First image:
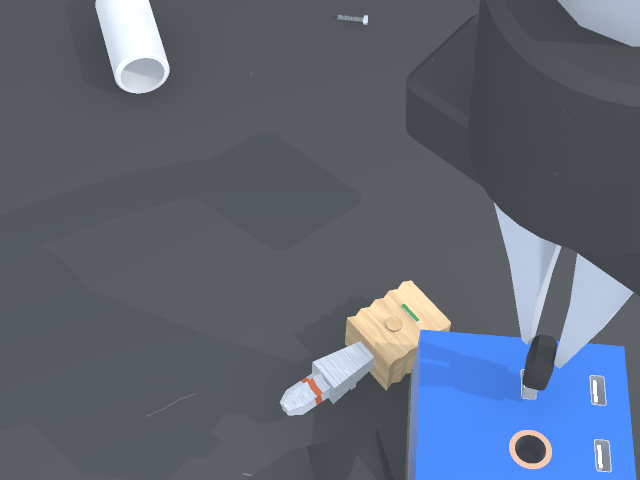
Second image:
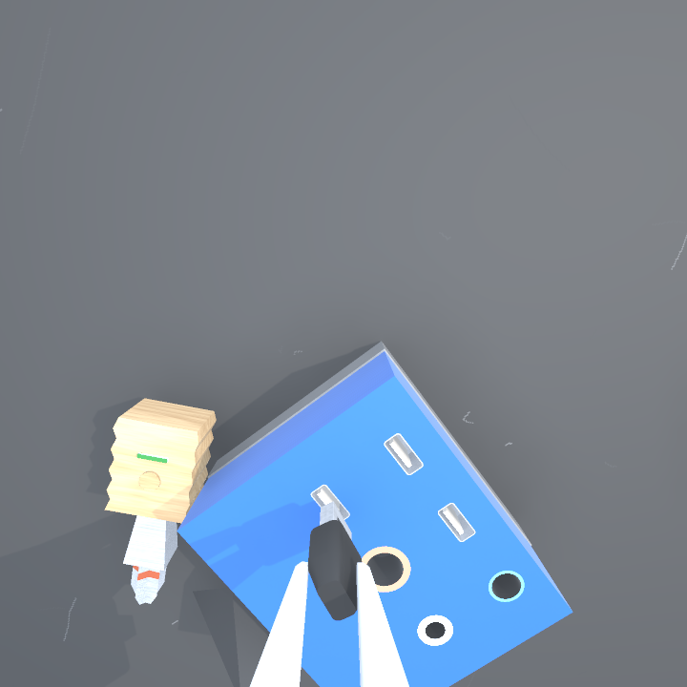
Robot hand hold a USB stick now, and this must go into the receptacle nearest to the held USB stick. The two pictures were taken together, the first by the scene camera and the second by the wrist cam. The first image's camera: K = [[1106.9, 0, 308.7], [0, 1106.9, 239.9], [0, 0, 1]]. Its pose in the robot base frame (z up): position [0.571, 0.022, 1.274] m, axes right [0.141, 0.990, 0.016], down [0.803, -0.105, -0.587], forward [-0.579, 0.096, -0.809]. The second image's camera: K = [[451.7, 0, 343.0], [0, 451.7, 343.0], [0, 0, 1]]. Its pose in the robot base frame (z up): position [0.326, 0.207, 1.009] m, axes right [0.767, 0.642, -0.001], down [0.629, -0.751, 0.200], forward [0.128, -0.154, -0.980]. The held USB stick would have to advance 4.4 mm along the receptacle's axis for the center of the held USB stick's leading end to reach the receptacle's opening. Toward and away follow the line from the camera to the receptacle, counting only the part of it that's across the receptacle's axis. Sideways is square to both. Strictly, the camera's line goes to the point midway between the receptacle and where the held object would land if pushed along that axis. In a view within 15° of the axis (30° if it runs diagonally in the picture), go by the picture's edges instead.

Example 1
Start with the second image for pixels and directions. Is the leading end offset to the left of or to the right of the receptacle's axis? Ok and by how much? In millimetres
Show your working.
Leading end at [336, 519], receptacle at [330, 504]
Gap along the axis ≈ 4.4 mm
Pushed straight in, it lands at [336, 511]
Its miss has a component of 6.1 px to the right
Scale that way ≈ 3.24 px/mm
Offset = 6.1 / 3.24 = 1.9 mm
So: right, 1.9 mm
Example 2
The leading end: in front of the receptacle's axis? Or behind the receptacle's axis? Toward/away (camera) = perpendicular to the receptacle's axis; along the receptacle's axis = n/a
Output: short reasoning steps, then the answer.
The second image: leading end at [336, 519], receptacle at [330, 504]
The first image: leading end at [530, 385], receptacle at [528, 384]
Let g be the gap along the axis, d the offset away from the second image's camera, and s the offset to the right in the second image
s ≈ 1.9 mm
In the second image it looks 4.2 mm out along the axis: 0.52 g + 0.86 d - 0.01 s = 4.2
In the first image it looks -0.1 mm out along the axis: 0.51 g - 0.8 d - 0.3 s = -0.1
Solving: g = 4.4 mm, d = 2.2 mm
So: behind
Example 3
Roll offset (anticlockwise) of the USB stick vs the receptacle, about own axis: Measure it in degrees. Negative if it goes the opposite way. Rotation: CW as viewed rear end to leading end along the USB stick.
-10
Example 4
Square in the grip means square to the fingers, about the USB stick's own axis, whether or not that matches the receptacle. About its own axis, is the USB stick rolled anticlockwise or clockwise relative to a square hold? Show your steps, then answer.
Across its leading end, its midline runs from [329, 522] to [342, 516]
Square in the fingers, that would run from [328, 519] to [343, 519]
So it's rolled about 28° anticlockwise
So: anticlockwise
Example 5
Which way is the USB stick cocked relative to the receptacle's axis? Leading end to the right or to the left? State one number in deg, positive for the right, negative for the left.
-1
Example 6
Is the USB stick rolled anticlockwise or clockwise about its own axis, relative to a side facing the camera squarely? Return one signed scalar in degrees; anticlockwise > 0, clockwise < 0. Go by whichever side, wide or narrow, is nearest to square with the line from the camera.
27
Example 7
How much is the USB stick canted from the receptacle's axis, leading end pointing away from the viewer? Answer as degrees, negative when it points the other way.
-1
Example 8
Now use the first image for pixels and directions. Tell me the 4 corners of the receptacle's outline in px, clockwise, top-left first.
[521, 369], [534, 371], [535, 399], [522, 397]
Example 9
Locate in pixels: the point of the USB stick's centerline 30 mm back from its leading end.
[545, 349]
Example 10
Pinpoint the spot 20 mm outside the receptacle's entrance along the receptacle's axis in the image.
[537, 359]
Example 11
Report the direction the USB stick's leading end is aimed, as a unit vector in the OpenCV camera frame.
[-0.02, 0.56, 0.83]
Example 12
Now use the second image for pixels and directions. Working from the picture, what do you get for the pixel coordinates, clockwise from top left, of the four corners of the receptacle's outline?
[311, 494], [324, 484], [349, 514], [336, 524]
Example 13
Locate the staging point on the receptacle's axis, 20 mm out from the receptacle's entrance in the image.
[328, 546]
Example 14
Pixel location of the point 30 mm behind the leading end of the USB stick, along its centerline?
[336, 596]
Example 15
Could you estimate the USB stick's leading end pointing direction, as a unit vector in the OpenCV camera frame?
[-0.02, -0.22, 0.97]
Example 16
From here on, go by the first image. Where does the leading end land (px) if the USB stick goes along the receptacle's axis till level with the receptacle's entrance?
[528, 390]
